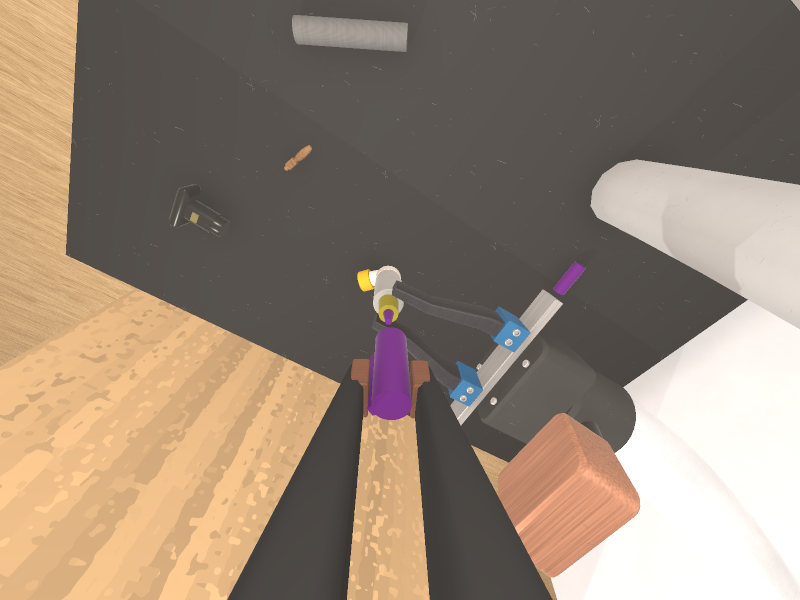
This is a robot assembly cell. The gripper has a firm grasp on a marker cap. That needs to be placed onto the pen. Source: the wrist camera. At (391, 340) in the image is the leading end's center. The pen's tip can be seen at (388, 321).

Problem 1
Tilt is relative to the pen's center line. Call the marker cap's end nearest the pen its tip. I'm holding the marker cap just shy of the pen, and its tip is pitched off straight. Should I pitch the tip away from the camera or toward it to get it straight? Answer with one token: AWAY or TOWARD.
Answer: AWAY

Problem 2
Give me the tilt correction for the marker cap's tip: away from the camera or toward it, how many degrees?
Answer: Away from the camera, 6°

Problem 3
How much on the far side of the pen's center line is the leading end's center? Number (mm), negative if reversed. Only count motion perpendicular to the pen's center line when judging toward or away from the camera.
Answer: 2.4

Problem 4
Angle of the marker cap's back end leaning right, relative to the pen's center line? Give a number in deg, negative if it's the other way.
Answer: 0
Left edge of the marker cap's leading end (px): (375, 340)
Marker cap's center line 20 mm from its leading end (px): (391, 364)
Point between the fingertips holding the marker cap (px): (389, 375)
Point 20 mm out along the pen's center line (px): (388, 338)
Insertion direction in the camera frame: [-0.03, -0.39, 0.92]
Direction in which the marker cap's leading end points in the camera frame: [-0.02, -0.48, 0.88]
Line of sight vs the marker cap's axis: 36 degrees
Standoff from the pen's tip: 17.5 mm
